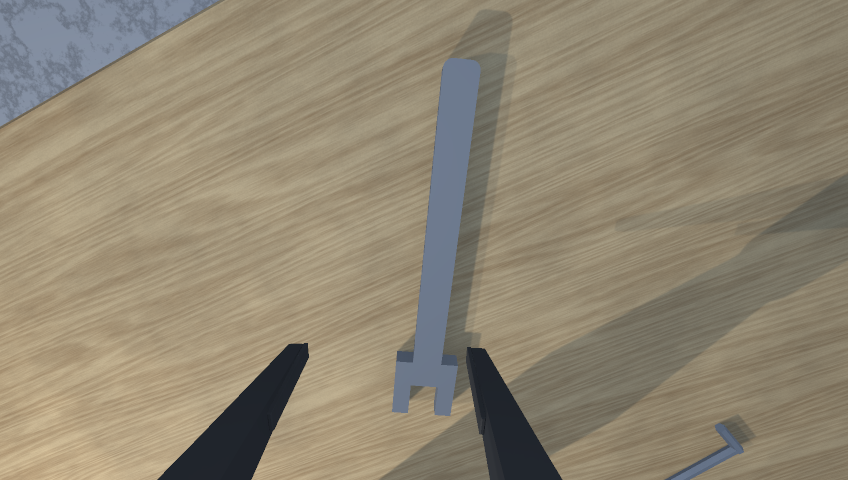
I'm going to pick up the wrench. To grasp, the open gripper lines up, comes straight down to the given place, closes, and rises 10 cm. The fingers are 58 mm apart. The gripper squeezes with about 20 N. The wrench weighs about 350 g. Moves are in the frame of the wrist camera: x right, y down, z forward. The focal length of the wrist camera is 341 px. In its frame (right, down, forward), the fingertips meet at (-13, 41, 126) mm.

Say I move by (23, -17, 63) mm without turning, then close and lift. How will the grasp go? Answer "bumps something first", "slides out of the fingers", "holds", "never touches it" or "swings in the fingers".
never touches it

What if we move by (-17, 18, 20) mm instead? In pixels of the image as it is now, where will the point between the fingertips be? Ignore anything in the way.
(352, 378)
